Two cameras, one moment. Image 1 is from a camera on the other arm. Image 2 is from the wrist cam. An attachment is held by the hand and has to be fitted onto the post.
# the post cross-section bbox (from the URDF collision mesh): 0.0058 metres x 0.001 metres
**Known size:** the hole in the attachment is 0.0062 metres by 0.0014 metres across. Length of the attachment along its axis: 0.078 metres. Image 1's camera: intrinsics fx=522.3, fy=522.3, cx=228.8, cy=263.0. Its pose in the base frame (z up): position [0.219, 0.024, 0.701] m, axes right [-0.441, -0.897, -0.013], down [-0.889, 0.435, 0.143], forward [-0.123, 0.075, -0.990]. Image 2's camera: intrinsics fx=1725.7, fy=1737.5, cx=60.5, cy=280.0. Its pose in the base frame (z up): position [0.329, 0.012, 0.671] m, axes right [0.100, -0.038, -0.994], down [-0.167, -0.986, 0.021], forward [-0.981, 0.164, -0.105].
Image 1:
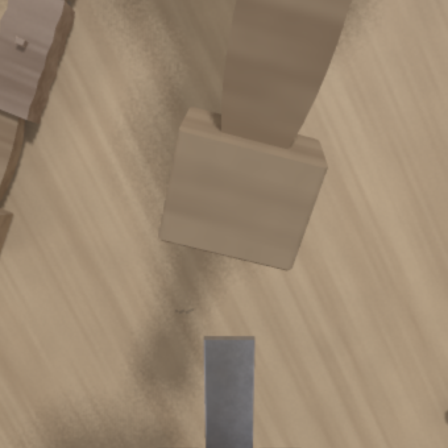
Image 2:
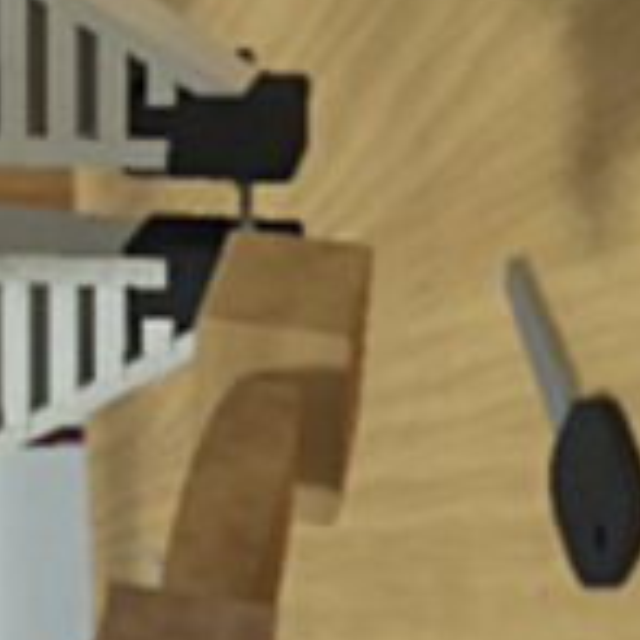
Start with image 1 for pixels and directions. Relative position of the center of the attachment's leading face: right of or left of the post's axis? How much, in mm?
0 mm
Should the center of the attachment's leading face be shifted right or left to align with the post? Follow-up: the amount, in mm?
0 mm
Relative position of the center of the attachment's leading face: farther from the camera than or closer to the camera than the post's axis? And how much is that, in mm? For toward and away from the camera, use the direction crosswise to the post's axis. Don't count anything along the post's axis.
Farther, 3 mm
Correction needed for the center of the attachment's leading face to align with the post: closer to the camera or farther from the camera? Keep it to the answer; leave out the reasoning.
Closer
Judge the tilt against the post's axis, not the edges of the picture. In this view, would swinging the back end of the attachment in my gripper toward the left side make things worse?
No
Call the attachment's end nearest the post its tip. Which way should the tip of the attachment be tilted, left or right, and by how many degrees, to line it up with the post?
Right, 14 degrees
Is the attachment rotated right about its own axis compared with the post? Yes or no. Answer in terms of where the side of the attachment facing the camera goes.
No
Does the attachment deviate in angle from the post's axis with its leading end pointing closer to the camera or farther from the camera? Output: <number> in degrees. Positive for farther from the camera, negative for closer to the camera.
10
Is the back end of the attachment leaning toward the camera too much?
Yes
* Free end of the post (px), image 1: (229, 338)
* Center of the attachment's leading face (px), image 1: (227, 236)
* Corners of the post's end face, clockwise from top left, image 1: (203, 335), (254, 335), (255, 340), (203, 340)
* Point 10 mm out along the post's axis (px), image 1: (229, 253)
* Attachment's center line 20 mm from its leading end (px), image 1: (278, 49)
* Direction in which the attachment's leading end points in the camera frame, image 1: [-0.24, 0.84, 0.49]
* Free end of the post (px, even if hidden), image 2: (246, 282)
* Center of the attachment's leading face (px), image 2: (296, 327)
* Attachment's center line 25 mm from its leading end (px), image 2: (227, 559)
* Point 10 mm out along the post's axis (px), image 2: (247, 324)
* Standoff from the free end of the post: 11 mm
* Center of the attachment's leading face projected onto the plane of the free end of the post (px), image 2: (291, 281)
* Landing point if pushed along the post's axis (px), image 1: (227, 324)
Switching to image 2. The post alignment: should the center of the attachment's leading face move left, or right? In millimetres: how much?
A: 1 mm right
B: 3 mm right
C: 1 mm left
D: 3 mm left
D
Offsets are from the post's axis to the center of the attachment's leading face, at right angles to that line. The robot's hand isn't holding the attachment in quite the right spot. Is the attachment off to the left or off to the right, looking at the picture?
It's off to the right.
